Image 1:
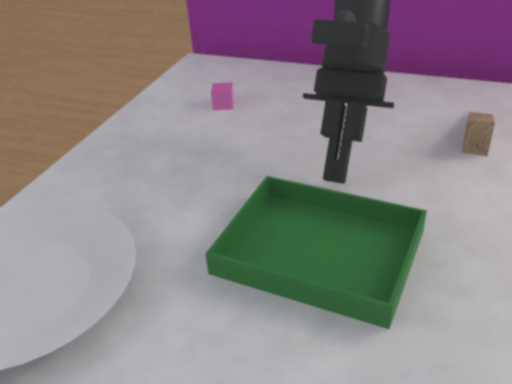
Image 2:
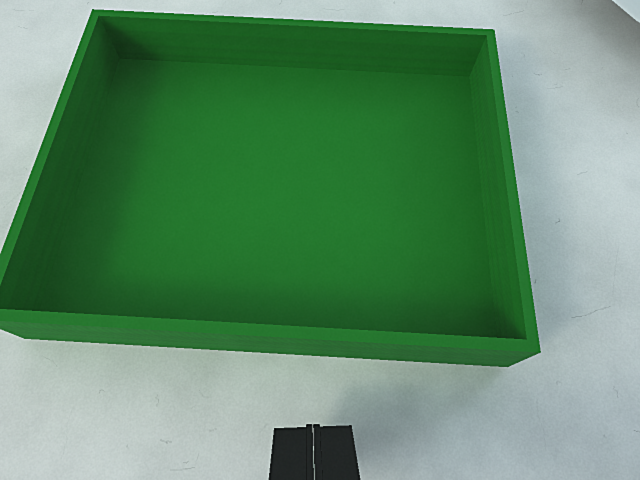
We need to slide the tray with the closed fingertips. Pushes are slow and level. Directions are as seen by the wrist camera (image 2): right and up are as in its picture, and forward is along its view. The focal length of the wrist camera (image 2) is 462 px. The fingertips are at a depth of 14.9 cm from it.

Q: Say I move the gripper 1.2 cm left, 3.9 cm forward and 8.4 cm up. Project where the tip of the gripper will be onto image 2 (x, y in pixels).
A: (286, 202)

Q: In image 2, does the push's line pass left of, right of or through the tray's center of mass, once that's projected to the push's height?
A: Through it

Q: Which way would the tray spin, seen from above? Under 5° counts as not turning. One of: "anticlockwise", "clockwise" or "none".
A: none
